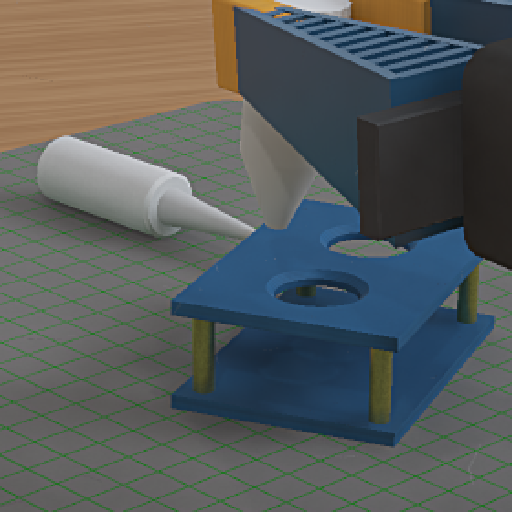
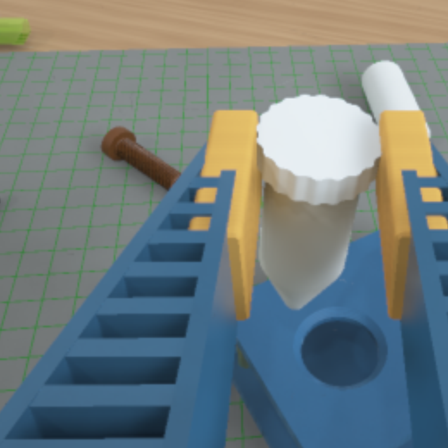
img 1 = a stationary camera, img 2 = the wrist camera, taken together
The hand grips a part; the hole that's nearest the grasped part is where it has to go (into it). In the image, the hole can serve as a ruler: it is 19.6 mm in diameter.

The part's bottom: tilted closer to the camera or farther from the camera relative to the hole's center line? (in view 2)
farther

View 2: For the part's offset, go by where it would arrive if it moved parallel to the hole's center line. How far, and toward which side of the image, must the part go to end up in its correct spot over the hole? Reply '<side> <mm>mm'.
right 12mm

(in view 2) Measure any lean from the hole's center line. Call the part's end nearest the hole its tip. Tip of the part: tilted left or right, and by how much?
Left by 4°
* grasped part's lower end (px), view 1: (276, 225)
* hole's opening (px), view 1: (317, 287)
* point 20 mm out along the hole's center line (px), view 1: (319, 204)
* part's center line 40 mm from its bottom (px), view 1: (291, 50)
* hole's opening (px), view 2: (340, 346)
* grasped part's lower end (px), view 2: (295, 300)
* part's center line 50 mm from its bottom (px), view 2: (319, 140)
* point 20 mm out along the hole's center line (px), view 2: (346, 295)
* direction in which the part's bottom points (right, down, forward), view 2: [-0.12, 0.76, 0.63]
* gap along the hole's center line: 17 mm
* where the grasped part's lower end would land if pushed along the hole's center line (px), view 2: (293, 344)
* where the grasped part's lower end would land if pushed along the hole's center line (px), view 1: (275, 298)

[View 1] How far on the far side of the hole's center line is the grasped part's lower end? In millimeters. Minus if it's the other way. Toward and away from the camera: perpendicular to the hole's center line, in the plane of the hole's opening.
-7

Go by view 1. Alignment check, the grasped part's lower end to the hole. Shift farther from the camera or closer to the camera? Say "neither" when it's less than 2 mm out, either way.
farther
